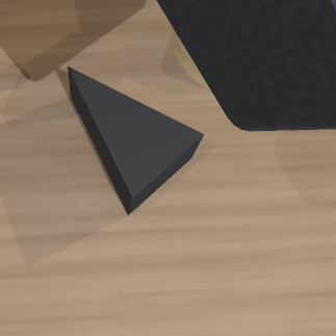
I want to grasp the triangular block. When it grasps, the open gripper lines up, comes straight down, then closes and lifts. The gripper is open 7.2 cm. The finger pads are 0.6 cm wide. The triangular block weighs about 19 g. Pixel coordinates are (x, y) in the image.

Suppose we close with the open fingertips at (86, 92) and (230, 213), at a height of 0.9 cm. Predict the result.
A finger hits the triangular block on the way in.
